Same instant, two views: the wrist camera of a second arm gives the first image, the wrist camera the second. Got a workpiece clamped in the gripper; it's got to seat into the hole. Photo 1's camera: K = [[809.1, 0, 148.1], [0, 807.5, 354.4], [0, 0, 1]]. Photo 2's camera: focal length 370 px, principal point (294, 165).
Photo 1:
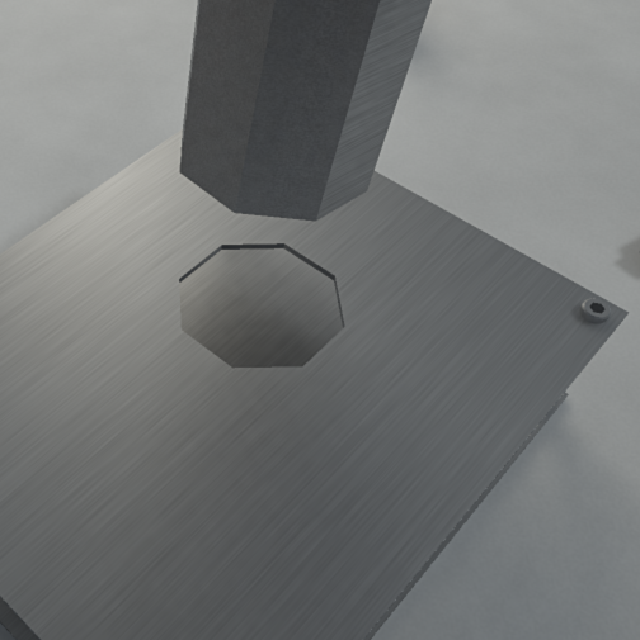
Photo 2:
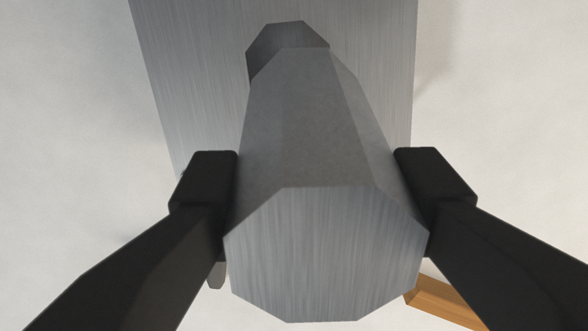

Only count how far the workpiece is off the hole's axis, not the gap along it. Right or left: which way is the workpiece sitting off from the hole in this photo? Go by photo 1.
left

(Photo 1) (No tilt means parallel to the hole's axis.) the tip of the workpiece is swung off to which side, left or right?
left

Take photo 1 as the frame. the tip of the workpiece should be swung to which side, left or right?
right

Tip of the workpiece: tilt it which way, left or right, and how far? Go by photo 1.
4° to the right

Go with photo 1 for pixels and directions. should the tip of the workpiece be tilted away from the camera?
yes

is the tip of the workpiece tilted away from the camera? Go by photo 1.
no

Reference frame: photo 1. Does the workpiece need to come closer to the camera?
Yes.

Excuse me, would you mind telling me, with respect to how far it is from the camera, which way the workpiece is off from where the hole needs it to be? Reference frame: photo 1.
Too far from the camera
